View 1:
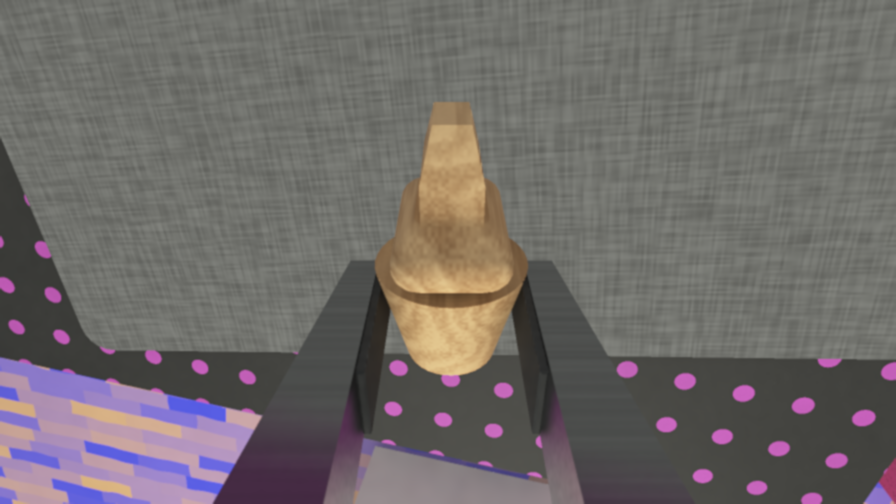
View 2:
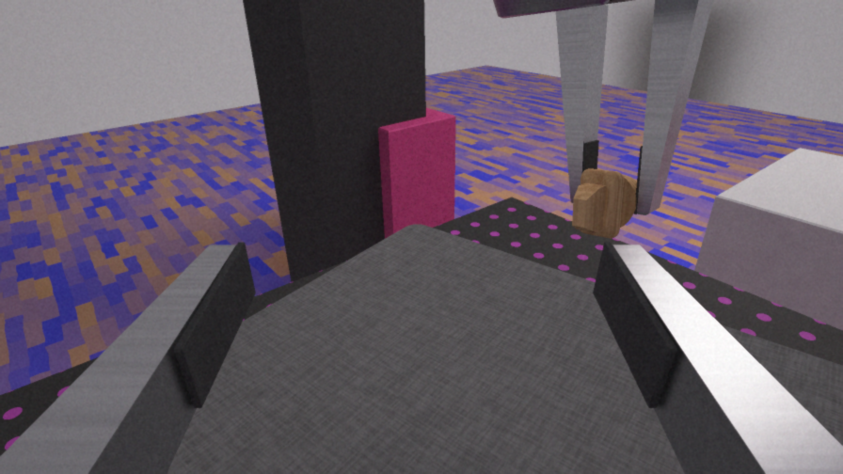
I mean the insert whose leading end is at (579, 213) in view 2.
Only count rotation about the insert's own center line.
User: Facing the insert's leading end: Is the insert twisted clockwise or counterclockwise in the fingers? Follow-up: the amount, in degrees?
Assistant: 0°
